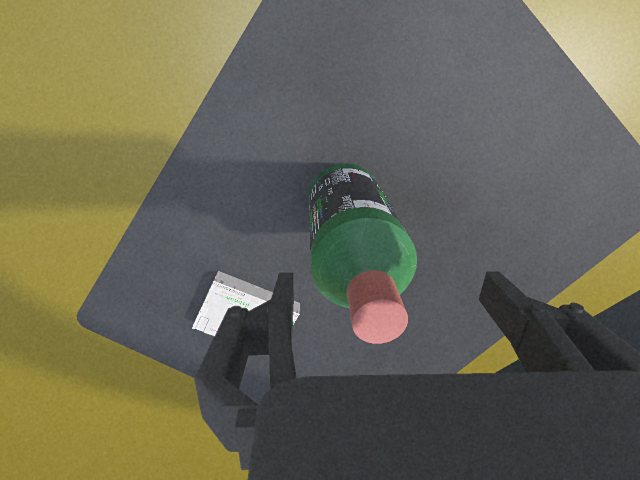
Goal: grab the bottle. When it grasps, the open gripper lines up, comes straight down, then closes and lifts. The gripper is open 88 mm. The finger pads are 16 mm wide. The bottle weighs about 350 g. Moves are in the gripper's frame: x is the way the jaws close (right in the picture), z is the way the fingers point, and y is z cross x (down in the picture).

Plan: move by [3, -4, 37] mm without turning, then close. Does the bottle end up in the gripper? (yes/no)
no

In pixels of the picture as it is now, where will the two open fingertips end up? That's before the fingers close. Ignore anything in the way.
[300, 242] and [458, 242]
